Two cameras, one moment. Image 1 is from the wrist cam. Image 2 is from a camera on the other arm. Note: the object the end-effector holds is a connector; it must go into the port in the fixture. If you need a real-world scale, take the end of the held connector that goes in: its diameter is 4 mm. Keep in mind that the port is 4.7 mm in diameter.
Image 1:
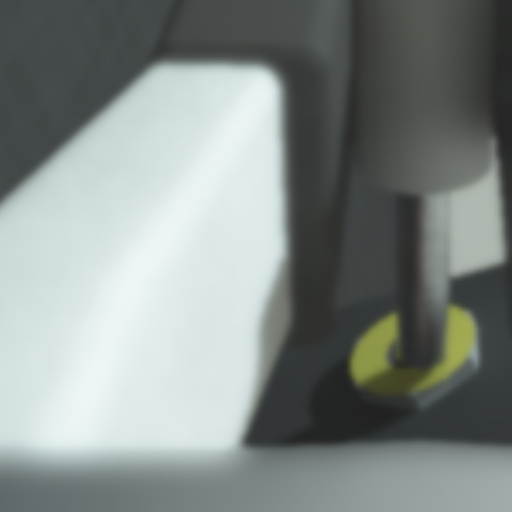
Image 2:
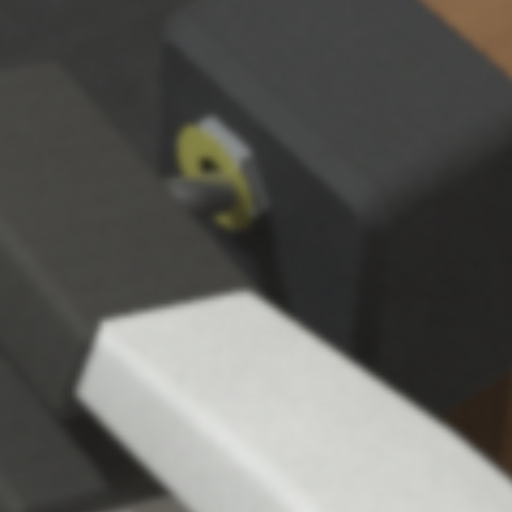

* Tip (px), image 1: (421, 360)
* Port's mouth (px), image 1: (412, 348)
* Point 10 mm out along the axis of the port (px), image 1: (368, 256)
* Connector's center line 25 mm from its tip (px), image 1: (425, 73)
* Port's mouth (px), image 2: (215, 178)
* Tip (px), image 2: (228, 191)
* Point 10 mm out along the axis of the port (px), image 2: (127, 229)
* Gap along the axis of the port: 0.6 mm
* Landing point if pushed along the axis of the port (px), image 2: (233, 188)
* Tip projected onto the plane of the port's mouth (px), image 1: (424, 366)

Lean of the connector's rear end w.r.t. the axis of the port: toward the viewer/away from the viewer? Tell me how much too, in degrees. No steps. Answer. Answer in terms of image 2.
Toward, 14 deg

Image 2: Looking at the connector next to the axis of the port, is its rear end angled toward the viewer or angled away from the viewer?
Toward

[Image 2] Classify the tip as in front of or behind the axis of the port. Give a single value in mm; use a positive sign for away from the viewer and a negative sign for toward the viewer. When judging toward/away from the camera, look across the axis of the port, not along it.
-2.2

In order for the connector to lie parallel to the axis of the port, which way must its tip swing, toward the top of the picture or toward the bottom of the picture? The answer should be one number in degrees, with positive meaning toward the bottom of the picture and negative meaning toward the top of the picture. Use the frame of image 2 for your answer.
-16

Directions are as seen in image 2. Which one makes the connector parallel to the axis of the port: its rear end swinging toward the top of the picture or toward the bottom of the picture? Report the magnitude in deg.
Down, 16 deg
